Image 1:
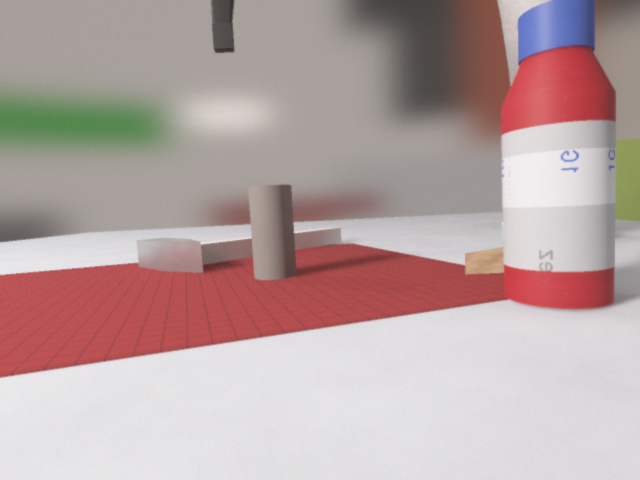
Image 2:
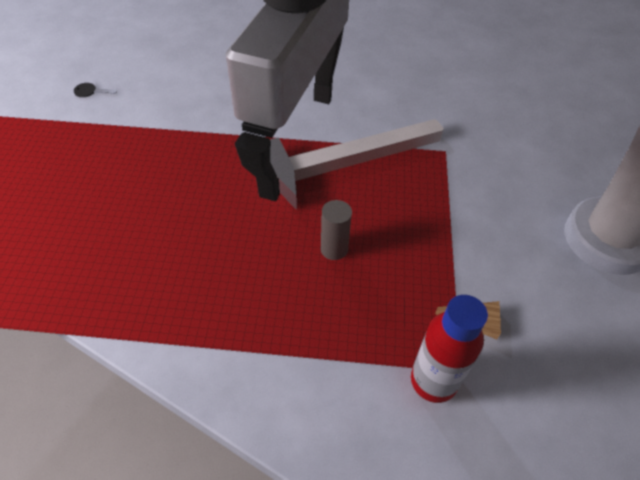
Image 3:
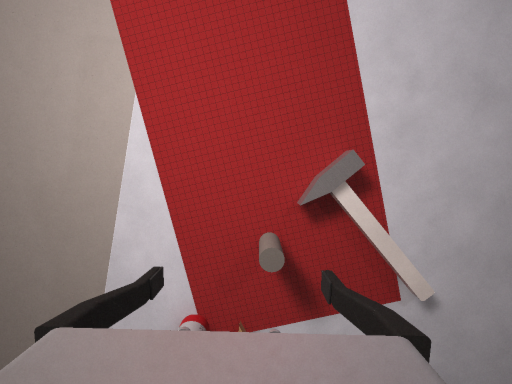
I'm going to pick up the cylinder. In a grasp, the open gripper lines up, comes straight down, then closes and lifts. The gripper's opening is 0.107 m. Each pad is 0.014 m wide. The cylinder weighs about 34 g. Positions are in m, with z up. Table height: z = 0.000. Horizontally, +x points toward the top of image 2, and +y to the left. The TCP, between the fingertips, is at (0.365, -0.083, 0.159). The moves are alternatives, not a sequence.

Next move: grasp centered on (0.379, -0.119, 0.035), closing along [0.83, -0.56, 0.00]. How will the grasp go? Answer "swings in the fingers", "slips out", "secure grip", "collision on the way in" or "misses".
secure grip

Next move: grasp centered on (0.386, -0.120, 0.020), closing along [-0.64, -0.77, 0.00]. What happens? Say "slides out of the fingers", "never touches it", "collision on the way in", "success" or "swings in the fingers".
success

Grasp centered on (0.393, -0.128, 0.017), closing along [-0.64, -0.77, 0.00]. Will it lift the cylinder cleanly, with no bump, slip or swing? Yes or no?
No
